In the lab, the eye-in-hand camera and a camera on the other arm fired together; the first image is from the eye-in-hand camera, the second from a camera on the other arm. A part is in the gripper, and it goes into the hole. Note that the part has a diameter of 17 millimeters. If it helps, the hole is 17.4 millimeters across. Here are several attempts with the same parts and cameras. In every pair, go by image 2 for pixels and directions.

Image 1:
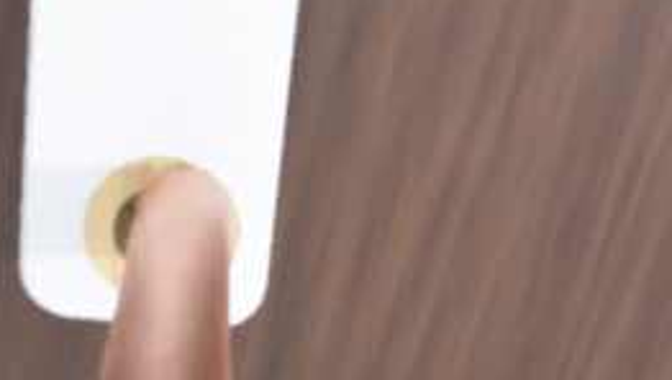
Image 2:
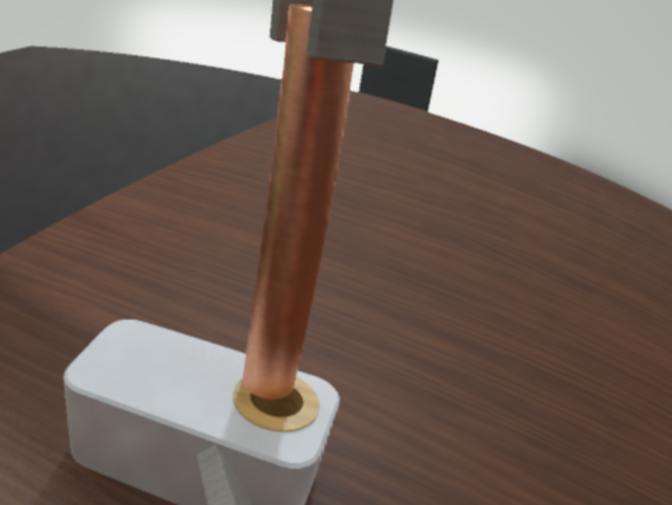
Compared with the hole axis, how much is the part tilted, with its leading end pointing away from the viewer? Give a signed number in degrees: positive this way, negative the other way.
-1
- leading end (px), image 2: (268, 381)

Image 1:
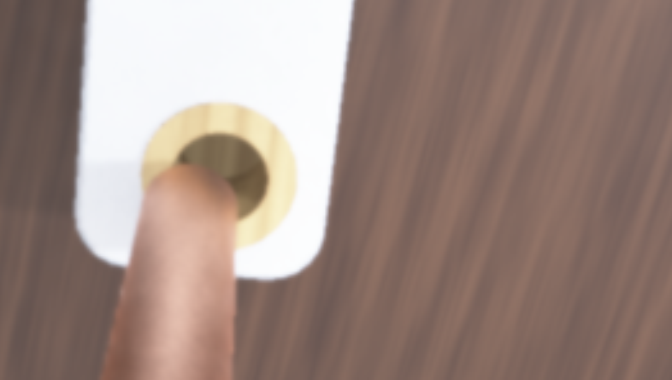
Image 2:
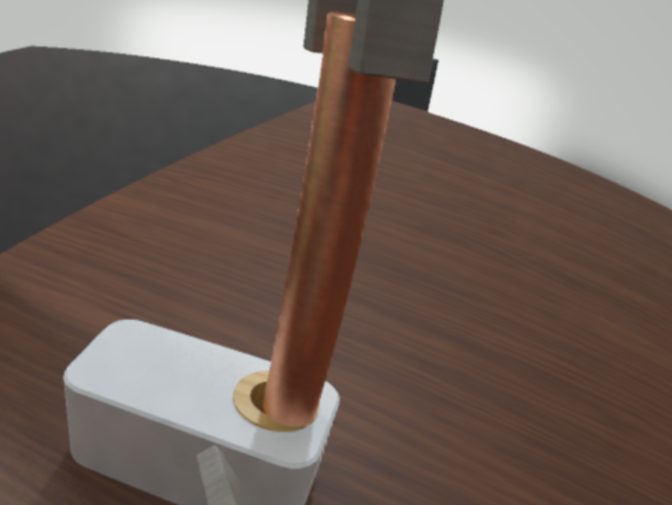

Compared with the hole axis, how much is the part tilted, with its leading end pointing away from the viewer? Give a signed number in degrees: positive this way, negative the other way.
0
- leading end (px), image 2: (289, 407)

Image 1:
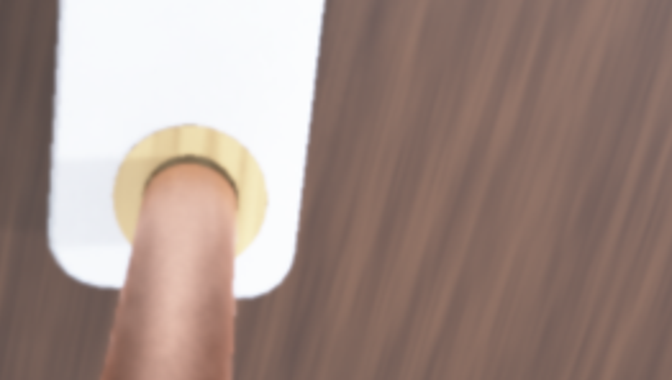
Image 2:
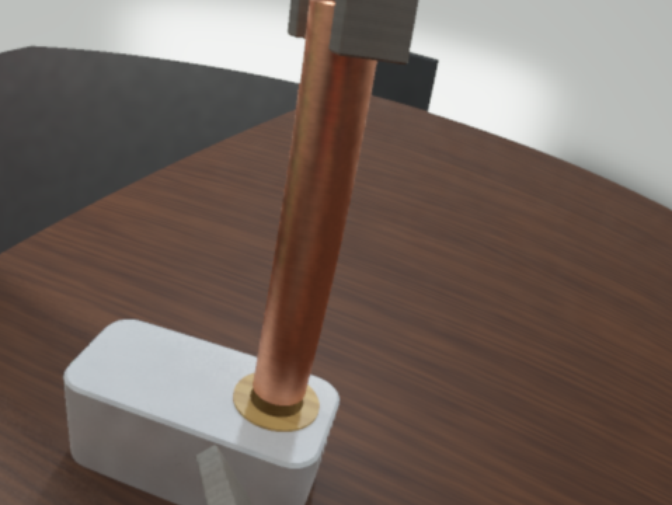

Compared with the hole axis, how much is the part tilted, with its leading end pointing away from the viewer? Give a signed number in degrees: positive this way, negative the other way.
0
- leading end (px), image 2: (279, 387)

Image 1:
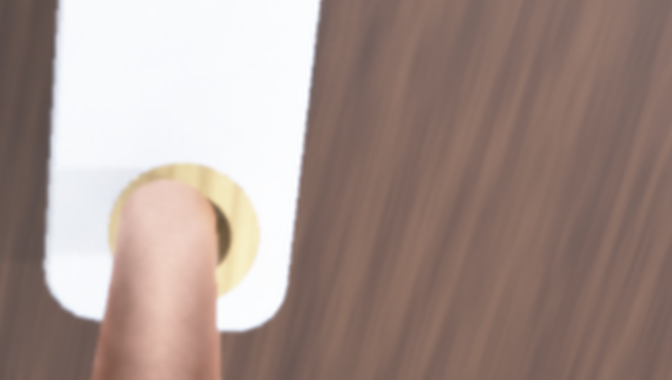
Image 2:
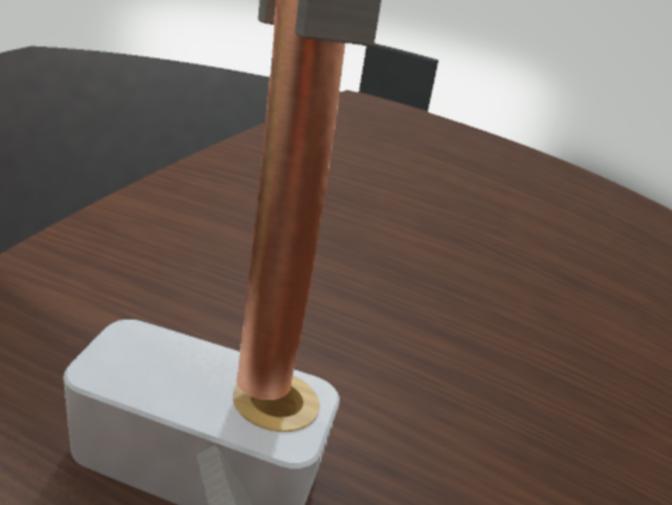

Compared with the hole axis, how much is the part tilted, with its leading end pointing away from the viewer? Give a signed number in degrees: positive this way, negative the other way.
-2
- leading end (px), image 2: (263, 382)

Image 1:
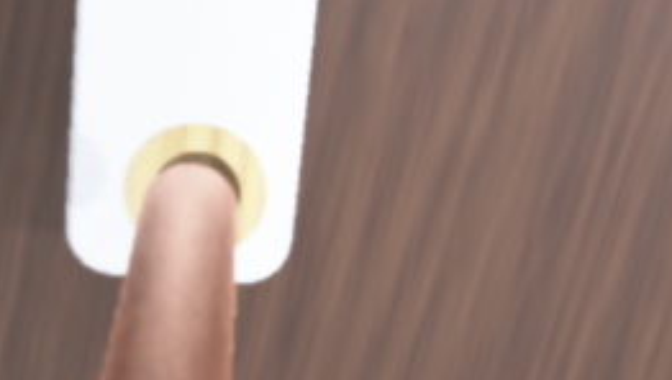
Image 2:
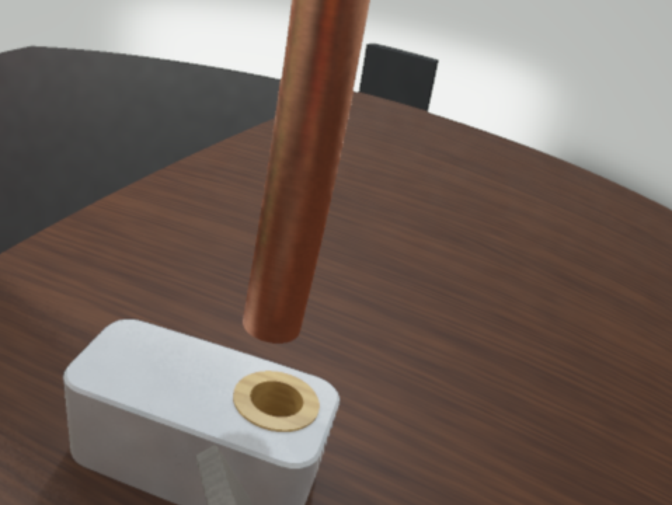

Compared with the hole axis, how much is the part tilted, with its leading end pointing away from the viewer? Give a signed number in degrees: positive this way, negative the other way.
2
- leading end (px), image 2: (271, 325)
